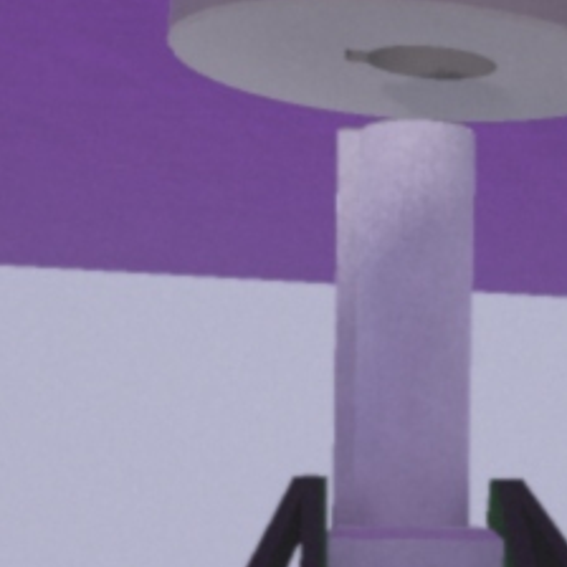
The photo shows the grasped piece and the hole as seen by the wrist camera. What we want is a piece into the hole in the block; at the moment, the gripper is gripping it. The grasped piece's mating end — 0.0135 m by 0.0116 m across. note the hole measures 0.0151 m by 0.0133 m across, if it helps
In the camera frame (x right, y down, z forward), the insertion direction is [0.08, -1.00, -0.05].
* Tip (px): (416, 131)
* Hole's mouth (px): (430, 63)
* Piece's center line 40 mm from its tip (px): (409, 536)
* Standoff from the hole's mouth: 7.1 mm
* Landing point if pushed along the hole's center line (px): (421, 59)

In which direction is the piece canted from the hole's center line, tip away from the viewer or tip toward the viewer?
Away

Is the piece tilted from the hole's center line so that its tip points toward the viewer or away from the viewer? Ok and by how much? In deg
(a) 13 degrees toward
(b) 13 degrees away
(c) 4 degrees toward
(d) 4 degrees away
d

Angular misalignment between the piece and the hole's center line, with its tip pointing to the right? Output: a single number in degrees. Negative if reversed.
-4

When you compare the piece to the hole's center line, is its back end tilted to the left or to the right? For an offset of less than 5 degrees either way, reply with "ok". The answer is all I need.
ok
